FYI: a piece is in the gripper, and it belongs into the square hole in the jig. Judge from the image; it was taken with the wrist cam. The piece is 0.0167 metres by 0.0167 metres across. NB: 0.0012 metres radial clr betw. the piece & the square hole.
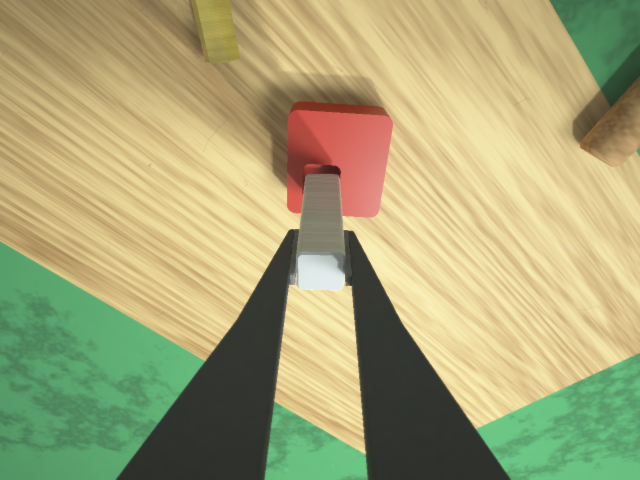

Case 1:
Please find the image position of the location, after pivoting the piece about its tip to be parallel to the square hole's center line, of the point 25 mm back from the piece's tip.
(321, 212)
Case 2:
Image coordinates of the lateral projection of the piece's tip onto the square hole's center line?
(320, 188)
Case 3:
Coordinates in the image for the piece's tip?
(322, 189)
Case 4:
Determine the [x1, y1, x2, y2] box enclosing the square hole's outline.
[301, 163, 341, 200]
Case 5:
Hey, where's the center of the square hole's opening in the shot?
(321, 182)
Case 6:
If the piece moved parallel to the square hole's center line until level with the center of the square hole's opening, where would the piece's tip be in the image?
(322, 182)
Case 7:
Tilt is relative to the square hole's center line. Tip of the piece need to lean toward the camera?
No
